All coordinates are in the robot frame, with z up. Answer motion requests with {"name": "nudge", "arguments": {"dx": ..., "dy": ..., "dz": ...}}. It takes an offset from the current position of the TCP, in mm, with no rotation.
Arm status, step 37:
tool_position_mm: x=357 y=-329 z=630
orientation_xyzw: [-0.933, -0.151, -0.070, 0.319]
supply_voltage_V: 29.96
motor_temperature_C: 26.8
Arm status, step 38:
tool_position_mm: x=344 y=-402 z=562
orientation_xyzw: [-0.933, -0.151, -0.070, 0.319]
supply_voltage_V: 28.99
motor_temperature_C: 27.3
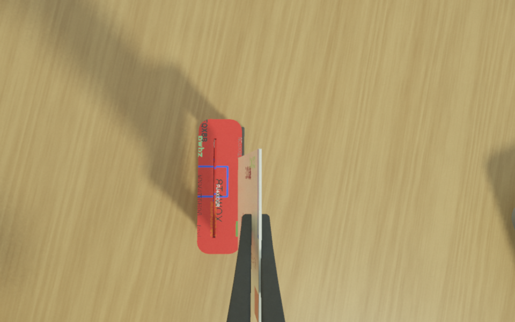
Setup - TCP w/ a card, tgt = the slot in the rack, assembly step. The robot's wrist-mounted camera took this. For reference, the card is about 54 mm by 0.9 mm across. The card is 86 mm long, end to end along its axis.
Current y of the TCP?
-402 mm

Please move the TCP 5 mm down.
{"name": "nudge", "arguments": {"dx": 0, "dy": 0, "dz": -5}}
